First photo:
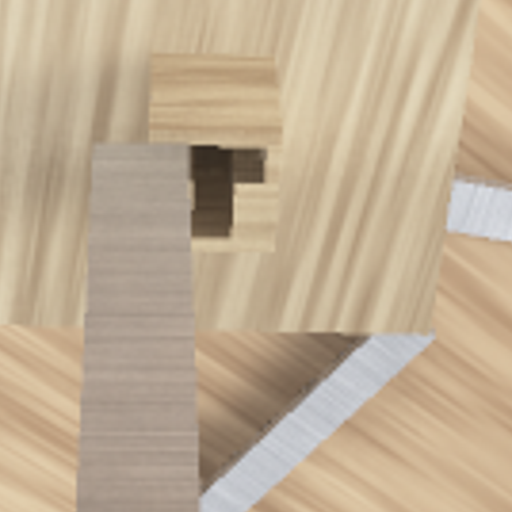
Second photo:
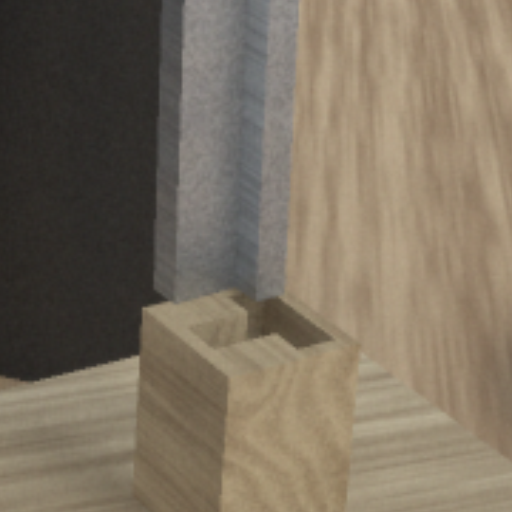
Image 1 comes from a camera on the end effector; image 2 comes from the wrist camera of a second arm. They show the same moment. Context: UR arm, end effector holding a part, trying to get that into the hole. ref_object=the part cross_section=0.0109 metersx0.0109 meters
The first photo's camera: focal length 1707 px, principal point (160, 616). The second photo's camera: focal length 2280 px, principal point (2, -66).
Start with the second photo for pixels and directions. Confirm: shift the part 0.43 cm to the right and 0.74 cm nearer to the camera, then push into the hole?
Yes. It's already straight, so go ahead.
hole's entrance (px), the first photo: (213, 193)
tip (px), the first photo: (140, 186)
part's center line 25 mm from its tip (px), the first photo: (139, 306)
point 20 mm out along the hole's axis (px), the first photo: (216, 281)
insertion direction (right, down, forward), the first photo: [0.00, -0.66, 0.75]
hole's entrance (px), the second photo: (250, 325)
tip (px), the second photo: (209, 283)
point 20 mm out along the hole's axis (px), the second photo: (263, 138)
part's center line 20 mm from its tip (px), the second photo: (215, 103)
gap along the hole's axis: 0.04 cm
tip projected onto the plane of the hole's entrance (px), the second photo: (209, 286)
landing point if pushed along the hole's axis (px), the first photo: (140, 184)
